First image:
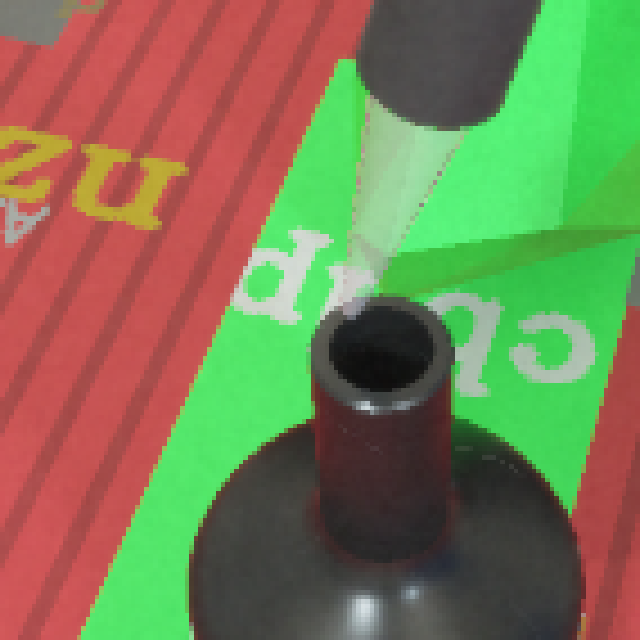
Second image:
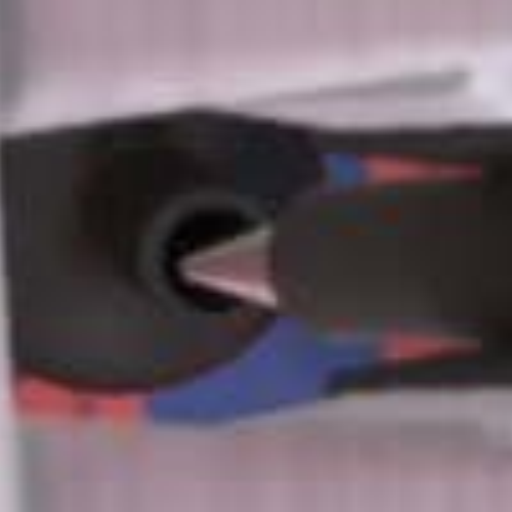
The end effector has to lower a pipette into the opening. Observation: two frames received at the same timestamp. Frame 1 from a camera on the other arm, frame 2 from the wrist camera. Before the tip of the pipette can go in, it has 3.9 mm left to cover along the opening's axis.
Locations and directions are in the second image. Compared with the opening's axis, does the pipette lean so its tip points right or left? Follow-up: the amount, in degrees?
12 deg left

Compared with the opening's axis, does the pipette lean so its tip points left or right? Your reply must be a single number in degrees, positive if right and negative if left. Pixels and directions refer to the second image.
-12

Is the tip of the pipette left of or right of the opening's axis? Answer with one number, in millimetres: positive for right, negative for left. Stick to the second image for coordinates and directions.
-3

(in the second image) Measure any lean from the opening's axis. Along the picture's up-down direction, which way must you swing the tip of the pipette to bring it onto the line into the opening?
Upward
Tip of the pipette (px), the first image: (349, 310)
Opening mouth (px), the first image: (381, 348)
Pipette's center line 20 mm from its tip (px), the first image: (409, 137)
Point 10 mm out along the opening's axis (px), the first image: (379, 276)
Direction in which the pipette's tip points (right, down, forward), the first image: [-0.26, 0.66, 0.71]
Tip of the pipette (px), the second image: (191, 268)
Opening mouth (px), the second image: (215, 259)
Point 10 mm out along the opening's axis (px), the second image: (243, 280)
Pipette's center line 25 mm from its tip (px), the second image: (328, 263)
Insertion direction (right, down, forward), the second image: [-0.40, -0.27, 0.87]
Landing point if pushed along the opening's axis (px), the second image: (180, 260)
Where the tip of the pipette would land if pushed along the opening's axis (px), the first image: (350, 338)

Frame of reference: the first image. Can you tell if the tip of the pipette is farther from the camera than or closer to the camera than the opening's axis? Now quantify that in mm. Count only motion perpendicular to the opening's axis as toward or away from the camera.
1 mm farther

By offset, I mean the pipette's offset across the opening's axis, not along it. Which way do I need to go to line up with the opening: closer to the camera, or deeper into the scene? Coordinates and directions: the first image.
Closer to the camera.

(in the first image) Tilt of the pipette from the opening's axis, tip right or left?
Left

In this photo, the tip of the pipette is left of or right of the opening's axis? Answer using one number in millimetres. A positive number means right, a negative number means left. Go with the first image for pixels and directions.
-3

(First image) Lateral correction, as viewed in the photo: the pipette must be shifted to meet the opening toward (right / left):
Right
